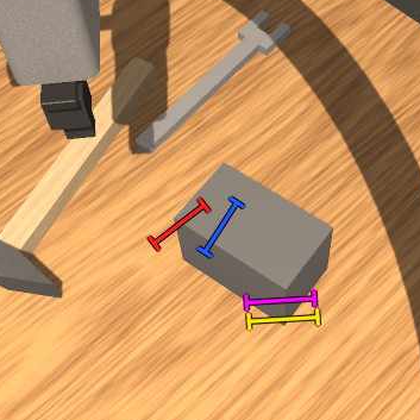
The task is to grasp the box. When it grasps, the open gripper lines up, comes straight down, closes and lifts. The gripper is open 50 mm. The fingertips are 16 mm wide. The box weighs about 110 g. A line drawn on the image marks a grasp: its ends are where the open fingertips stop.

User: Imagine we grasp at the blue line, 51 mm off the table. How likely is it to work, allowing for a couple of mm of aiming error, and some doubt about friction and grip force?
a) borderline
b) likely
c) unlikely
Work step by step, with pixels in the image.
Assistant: Open fingertips: (204, 252) and (236, 202)
Way in: a finger hits the box at (228, 186).
Answer: c
